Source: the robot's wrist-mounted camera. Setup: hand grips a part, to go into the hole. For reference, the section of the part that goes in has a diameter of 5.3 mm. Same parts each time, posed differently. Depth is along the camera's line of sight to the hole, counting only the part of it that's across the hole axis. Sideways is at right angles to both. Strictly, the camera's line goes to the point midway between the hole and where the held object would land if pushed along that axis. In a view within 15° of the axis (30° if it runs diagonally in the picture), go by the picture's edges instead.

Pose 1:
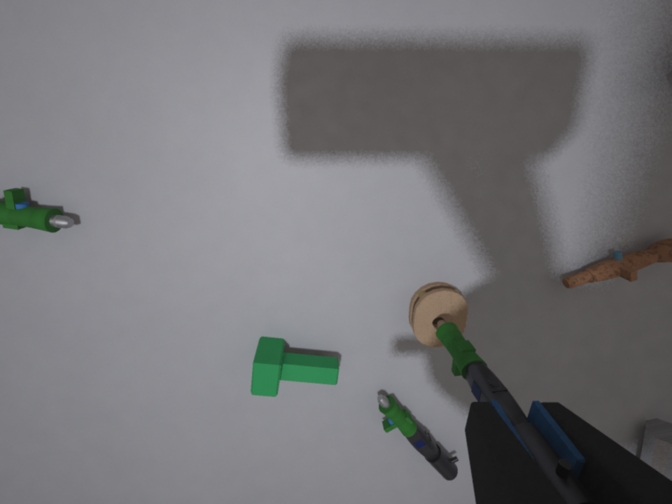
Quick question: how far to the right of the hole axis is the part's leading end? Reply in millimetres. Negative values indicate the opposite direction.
0.8
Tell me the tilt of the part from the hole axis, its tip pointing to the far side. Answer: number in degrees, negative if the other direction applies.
-3
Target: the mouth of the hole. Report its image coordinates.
(438,322)
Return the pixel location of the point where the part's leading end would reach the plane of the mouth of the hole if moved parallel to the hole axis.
(439,320)
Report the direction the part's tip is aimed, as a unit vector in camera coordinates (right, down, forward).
[-0.09, -0.38, 0.92]
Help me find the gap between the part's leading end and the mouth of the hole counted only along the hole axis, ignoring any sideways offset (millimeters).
2.5

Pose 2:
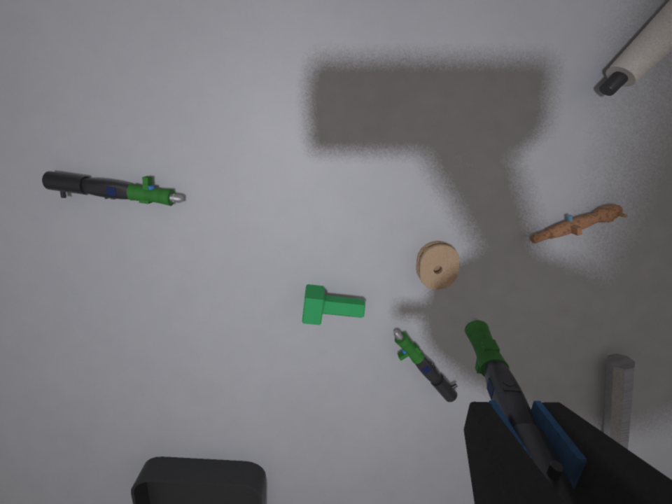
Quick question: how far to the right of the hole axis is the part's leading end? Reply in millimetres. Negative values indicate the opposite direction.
-2.3
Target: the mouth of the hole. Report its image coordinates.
(438,269)
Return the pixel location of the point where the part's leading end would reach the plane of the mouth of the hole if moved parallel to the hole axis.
(430,266)
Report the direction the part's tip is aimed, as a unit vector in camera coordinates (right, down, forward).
[0.14, -0.41, 0.90]
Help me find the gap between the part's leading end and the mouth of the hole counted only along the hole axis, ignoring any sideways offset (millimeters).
62.9

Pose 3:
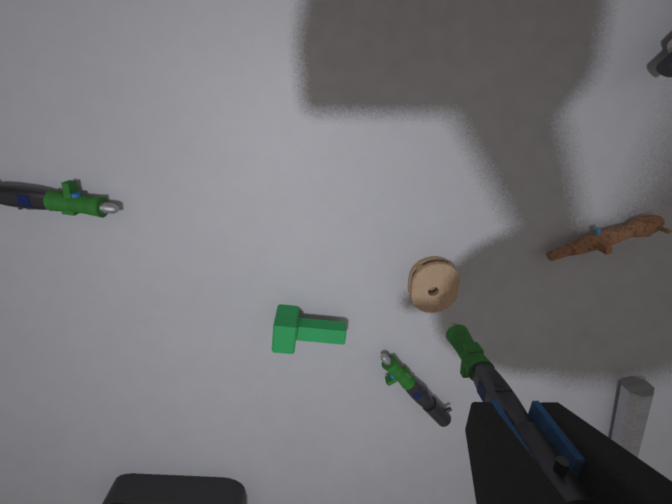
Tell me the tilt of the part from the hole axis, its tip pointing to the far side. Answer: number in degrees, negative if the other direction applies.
5
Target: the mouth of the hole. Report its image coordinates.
(433,291)
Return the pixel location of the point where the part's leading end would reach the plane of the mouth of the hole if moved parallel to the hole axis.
(434,293)
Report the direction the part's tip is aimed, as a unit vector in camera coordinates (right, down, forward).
[-0.01, -0.35, 0.94]
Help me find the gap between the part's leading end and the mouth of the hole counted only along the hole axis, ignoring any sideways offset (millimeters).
27.1

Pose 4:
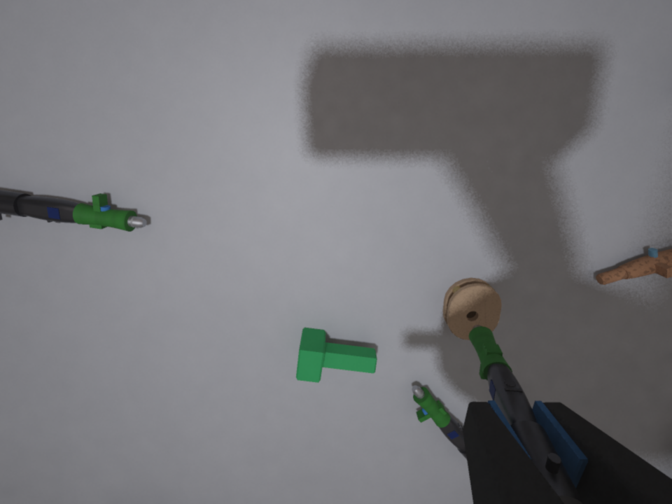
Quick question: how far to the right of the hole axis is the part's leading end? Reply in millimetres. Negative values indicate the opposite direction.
-1.4
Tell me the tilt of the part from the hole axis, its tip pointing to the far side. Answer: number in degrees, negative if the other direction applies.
6
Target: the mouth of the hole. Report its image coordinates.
(472,316)
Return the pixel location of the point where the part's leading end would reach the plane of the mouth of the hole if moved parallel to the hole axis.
(467,314)
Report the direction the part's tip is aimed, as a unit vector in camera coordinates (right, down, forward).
[0.18, -0.34, 0.92]
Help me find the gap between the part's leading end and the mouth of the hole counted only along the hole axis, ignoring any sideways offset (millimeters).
11.5

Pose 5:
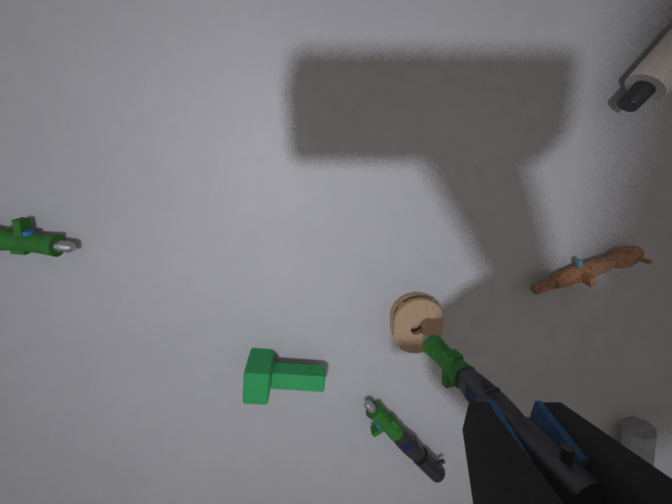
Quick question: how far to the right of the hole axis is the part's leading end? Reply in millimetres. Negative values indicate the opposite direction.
2.0
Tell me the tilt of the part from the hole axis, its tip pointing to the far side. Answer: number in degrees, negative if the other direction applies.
0
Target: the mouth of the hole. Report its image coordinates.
(416,329)
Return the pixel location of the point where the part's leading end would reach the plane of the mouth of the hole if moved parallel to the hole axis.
(417,324)
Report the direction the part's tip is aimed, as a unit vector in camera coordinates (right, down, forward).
[-0.21, -0.23, 0.95]
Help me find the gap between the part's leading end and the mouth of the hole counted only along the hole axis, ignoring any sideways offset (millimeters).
11.9

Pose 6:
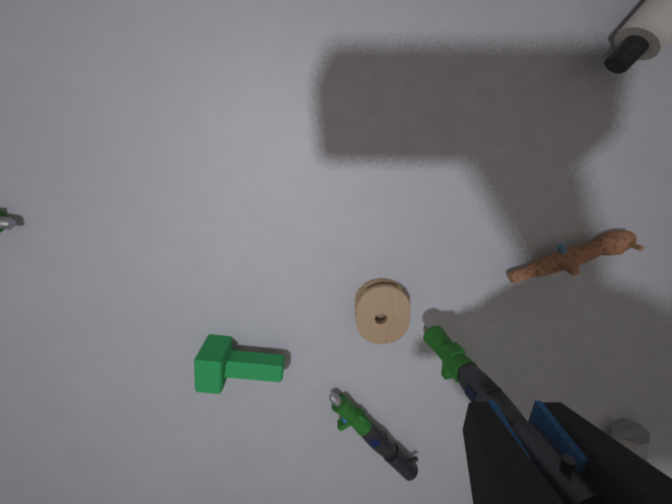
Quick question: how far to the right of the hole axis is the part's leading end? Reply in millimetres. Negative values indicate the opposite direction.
18.7
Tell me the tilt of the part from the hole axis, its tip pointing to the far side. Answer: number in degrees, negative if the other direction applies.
-5
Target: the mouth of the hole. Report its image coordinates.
(380,318)
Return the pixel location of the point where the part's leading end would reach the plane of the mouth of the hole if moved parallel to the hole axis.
(424,322)
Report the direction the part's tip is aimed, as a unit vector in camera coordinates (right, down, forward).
[-0.21, -0.35, 0.92]
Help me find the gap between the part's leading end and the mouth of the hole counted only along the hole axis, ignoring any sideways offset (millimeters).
3.3

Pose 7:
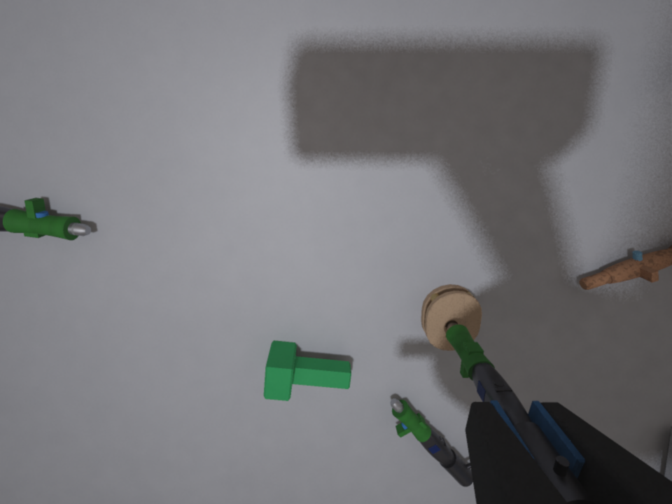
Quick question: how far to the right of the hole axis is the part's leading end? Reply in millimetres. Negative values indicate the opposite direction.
0.0
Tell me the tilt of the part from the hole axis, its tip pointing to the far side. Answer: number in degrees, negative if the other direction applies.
0
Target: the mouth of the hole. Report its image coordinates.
(451,325)
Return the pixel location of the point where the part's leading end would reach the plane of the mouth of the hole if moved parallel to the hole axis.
(451,325)
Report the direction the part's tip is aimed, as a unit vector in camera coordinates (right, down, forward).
[-0.01, -0.35, 0.94]
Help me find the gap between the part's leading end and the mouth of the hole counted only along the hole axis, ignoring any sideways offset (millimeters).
0.1

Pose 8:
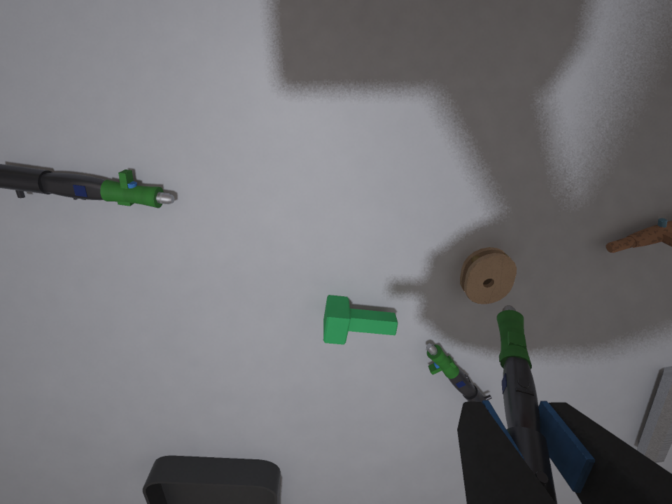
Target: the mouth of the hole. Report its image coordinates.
(488,283)
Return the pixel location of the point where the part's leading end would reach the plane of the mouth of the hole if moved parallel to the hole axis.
(479,270)
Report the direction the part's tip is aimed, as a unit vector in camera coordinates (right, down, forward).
[0.35, -0.56, 0.75]
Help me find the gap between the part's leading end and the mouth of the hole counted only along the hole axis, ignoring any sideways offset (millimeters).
30.6
